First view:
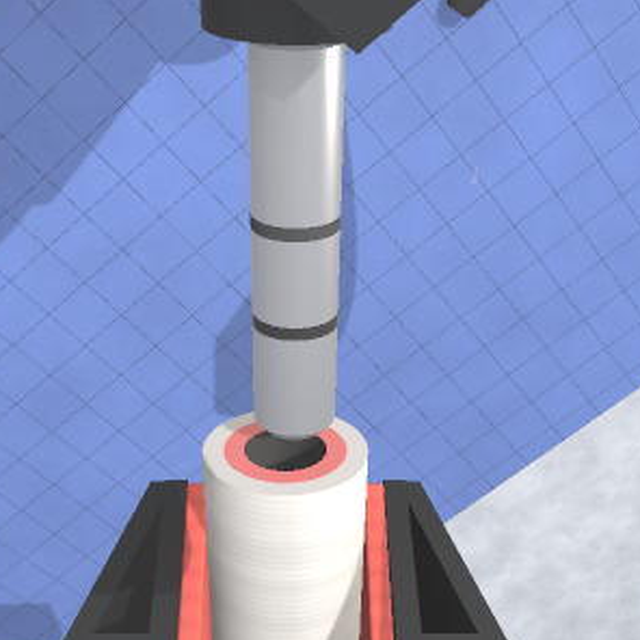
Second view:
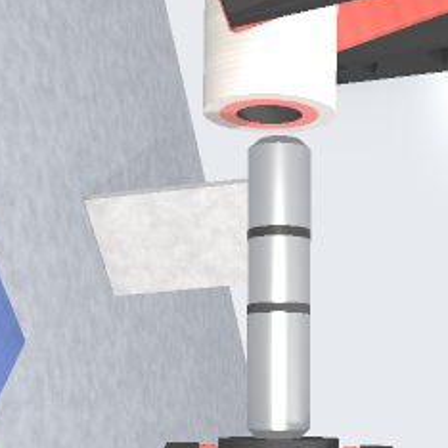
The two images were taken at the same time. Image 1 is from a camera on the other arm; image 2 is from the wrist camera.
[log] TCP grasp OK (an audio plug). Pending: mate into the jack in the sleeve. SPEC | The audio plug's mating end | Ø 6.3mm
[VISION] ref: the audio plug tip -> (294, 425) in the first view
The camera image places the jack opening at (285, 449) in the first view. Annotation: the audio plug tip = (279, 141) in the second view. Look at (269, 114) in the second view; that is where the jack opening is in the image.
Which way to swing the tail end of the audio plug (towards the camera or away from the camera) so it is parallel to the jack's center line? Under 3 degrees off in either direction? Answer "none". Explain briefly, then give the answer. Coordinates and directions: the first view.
If it were straight, the audio plug would be seen about 60° from end-on
It's seen about 59° from end-on
Its tail end leans 60 - 59 = 1° towards the camera, so its tip points away from the camera
=> none
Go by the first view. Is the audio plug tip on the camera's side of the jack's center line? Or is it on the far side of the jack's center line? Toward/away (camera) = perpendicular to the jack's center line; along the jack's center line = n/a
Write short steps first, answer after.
The first view: tip at (294, 425), jack at (285, 449)
The second view: tip at (279, 141), jack at (269, 114)
Let g be the gap along the axis, d the offset away from the first view's camera, and s the offset to the right in the first view
s ≈ 0.7 mm
In the first view it looks 1.9 mm out along the axis: 0.85 g + 0.53 d = 1.9
In the second view it looks 1.1 mm across the axis (right is positive): -1.0 d - 0.01 s = 1.1
Solving: g = 2.9 mm, d = -1.1 mm
=> Camera's side
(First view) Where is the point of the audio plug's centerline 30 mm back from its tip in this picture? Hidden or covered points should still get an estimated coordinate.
(296, 23)
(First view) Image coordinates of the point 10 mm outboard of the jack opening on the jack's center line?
(285, 337)
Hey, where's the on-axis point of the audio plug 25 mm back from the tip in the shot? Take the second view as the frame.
(278, 389)
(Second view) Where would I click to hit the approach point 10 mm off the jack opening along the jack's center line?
(267, 213)
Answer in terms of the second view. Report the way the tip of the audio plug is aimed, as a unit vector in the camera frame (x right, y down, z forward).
[0.00, -1.00, -0.02]
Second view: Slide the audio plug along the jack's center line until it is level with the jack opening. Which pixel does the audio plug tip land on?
(279, 112)
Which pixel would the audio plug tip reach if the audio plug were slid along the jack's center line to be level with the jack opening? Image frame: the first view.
(294, 456)
